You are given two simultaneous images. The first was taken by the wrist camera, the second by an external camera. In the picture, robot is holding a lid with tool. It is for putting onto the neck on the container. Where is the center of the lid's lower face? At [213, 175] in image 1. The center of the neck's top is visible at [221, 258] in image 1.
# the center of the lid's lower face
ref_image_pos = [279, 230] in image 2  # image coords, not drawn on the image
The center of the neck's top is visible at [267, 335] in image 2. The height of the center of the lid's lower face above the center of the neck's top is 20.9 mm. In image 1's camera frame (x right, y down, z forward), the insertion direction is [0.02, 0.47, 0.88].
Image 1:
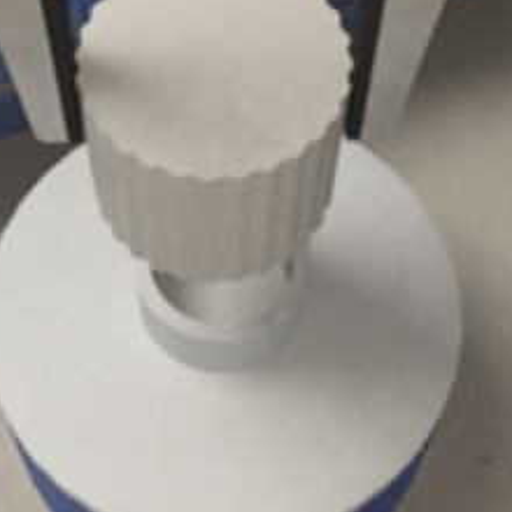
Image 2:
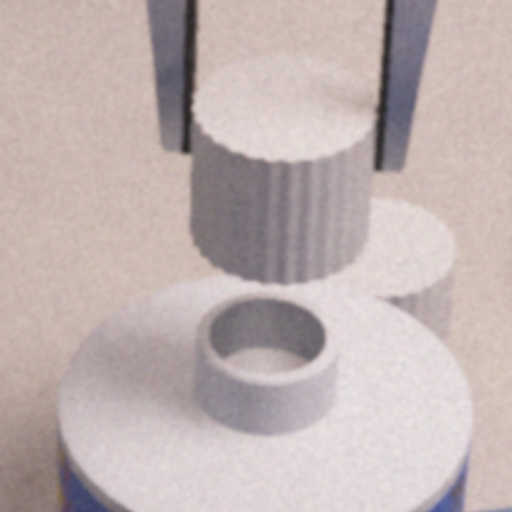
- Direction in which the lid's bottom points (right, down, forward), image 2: [0.02, 0.75, 0.67]
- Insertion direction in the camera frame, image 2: [0.02, 0.74, 0.68]
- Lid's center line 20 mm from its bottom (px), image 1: [213, 76]
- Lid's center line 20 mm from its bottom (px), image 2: [284, 122]
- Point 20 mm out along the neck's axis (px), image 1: [222, 179]
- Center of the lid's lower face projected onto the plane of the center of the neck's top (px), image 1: [213, 258]
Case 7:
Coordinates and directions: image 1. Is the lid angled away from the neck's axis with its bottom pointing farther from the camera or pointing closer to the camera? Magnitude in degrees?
Farther, 0.6°
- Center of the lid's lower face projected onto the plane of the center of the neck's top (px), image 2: [274, 336]
